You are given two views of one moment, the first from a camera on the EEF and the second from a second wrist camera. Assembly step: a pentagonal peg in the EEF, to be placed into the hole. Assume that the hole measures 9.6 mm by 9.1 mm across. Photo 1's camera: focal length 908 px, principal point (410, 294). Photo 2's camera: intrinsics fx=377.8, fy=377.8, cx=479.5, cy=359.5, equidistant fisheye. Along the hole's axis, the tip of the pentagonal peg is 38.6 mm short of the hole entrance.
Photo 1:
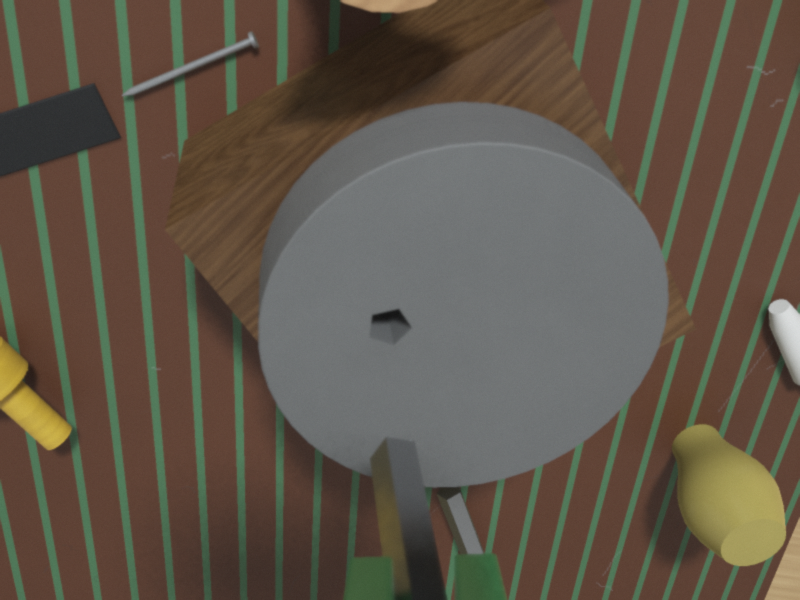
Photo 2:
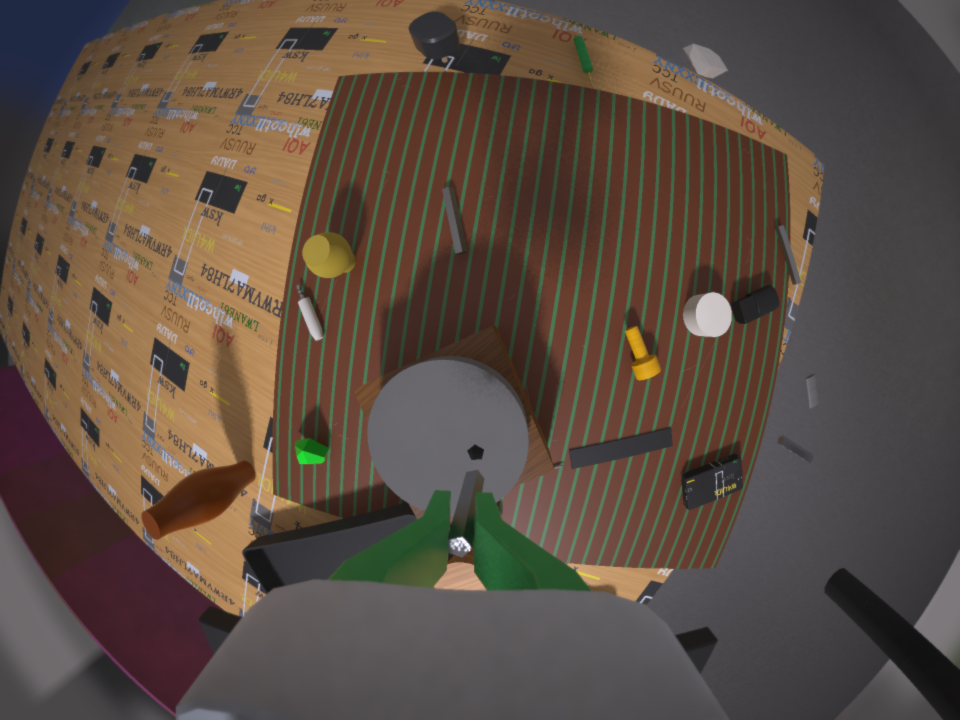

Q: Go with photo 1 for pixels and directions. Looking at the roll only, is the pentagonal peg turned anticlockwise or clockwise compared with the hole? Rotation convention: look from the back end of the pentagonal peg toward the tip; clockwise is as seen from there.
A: clockwise
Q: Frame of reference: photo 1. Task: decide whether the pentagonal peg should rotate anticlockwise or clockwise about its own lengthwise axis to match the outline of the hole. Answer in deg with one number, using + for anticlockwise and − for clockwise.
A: 27
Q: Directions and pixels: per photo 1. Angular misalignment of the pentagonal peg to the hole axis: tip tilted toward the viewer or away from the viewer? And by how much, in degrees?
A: away, 5°
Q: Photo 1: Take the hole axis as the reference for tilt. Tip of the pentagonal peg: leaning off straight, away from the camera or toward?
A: Away
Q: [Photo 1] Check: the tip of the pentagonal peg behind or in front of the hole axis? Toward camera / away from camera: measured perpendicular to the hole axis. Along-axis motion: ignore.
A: behind
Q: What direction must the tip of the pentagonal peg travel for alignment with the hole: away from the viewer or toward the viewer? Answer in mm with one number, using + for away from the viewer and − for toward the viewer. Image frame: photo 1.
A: -1
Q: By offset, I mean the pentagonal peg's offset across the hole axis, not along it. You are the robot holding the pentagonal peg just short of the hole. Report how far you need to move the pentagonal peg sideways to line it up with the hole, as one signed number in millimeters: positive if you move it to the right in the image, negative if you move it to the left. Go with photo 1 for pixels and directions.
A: +3 mm
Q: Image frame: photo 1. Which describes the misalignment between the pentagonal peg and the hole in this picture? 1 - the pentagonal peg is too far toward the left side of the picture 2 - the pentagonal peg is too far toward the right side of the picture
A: 1
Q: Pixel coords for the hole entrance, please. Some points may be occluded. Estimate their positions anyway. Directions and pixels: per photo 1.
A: (389, 326)
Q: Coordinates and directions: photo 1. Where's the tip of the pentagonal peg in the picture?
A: (395, 455)
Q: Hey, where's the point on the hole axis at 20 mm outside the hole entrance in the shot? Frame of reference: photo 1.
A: (399, 383)
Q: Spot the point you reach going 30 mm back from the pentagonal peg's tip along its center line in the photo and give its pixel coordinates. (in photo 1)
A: (415, 577)
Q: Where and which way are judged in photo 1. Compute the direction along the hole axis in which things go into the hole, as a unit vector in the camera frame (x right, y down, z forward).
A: [-0.12, -0.53, 0.84]
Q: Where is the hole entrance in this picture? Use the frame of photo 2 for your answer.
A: (475, 452)
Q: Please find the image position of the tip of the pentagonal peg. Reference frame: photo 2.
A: (474, 477)
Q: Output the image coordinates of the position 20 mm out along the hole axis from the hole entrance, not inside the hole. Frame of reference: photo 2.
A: (471, 465)
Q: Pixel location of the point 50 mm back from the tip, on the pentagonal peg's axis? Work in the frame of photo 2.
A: (458, 546)
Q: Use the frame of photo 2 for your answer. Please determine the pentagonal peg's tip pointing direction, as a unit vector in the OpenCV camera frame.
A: [0.09, -0.17, 0.98]
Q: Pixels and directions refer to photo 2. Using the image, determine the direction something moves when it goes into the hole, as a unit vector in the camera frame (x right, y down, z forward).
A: [0.09, -0.09, 0.99]
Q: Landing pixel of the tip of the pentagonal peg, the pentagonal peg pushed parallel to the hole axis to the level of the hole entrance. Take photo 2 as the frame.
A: (481, 450)
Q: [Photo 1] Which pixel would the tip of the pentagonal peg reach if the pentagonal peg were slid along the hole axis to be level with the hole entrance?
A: (375, 333)
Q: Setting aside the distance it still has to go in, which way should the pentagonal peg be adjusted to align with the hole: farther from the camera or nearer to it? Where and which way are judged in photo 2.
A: Farther
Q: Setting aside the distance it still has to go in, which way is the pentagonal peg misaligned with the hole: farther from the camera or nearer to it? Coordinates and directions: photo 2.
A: Nearer
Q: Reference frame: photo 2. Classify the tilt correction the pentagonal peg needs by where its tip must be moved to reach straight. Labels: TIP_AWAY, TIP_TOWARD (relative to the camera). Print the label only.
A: TIP_AWAY
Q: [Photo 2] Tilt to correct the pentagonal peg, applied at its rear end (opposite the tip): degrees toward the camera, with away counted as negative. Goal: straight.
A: 5°
